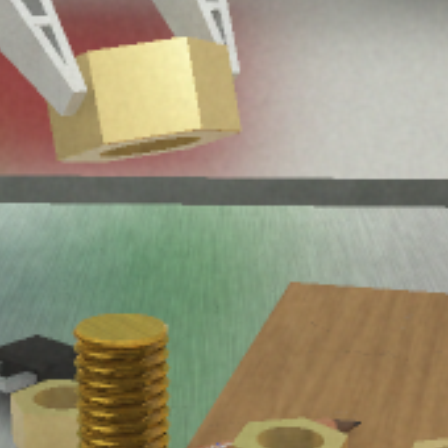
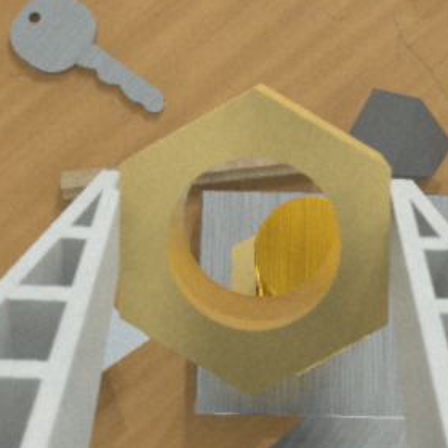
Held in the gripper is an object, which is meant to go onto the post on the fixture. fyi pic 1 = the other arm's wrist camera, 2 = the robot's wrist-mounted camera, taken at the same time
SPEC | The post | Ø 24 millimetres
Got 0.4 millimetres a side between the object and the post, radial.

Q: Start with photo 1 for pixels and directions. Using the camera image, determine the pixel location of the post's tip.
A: (121, 326)
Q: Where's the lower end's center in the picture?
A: (150, 146)
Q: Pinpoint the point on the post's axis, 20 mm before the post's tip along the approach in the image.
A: (119, 247)
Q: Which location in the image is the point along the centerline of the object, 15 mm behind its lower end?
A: (139, 82)
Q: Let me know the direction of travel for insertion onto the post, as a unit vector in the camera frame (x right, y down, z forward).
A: [-0.01, 0.91, 0.42]
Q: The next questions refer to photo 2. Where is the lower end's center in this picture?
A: (259, 220)
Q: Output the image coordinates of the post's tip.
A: (312, 252)
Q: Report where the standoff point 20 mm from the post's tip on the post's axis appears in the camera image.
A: (315, 237)
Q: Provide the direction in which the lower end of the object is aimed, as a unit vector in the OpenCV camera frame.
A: [0.06, -0.06, 1.00]
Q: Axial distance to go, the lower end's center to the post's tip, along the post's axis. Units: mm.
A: 42.6 mm
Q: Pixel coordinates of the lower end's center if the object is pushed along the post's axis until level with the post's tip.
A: (262, 255)
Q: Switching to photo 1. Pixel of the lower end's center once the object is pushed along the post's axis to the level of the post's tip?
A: (152, 318)
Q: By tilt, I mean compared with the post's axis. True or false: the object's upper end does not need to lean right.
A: false
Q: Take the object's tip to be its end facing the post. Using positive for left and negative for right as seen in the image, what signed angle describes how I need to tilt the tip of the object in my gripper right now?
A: 8.8°
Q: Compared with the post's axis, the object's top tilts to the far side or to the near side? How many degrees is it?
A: 16.9° to the far side
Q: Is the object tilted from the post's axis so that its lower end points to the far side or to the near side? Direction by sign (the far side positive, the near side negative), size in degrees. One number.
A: -16.9
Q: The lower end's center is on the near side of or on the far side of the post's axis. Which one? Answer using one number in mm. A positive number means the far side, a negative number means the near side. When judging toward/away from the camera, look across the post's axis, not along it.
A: 6.1
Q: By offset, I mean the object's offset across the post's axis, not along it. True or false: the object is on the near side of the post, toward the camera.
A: False
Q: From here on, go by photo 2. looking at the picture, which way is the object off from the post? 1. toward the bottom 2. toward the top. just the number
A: 1
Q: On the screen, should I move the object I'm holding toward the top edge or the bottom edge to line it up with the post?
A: top
